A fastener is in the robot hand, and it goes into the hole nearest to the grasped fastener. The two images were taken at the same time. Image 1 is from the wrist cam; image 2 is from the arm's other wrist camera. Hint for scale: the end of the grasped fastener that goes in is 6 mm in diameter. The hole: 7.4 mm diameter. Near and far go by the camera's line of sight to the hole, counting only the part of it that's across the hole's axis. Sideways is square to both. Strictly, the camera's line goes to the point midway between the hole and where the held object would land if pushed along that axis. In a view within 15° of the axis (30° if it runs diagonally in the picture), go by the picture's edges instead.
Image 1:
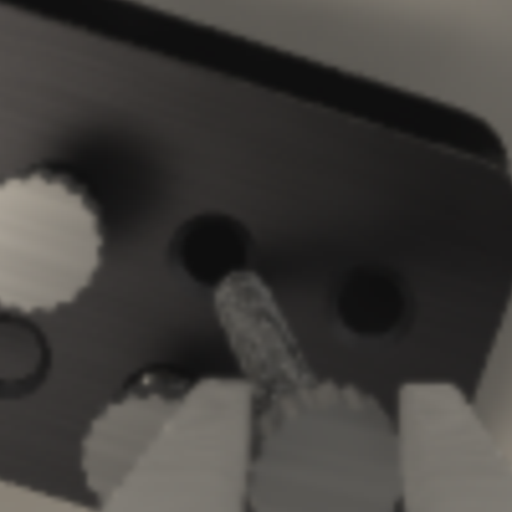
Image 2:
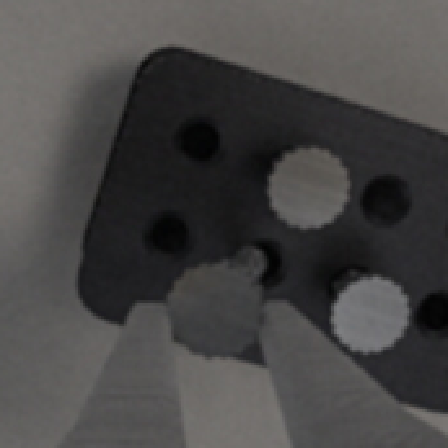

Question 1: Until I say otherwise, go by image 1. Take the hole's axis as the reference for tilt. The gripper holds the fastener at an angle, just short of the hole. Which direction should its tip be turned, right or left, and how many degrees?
Right, 15 degrees
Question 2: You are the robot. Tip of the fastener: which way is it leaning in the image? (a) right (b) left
b
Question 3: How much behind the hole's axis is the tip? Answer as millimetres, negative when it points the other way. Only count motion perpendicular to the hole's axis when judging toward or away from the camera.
2
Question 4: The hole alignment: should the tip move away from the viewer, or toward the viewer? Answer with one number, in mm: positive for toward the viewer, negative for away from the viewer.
2
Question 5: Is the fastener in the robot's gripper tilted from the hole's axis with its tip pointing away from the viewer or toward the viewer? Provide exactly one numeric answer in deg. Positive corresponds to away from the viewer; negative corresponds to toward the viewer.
-2
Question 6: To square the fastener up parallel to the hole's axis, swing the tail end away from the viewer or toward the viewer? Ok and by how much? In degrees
Toward, 2 degrees
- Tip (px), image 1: (240, 296)
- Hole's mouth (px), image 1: (212, 257)
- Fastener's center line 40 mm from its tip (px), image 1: (326, 472)
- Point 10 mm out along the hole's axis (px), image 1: (206, 284)
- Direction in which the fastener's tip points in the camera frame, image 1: [-0.22, -0.26, 0.94]
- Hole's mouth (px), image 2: (263, 264)
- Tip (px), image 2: (249, 262)
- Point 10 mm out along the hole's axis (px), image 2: (270, 279)
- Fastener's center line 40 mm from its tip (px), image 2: (215, 310)
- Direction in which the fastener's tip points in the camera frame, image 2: [0.24, -0.04, 0.97]
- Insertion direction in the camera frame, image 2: [0.00, -0.13, 0.99]
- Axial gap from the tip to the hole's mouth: 7 mm
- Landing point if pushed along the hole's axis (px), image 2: (245, 252)
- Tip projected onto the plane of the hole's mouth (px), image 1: (243, 277)
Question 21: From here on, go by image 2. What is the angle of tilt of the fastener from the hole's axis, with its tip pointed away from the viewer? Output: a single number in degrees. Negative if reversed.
10
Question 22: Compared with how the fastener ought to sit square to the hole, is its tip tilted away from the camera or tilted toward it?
Away from the camera
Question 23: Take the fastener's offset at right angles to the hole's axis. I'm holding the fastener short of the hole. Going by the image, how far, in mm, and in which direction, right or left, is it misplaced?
2 mm, left
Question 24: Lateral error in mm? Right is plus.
-2 mm
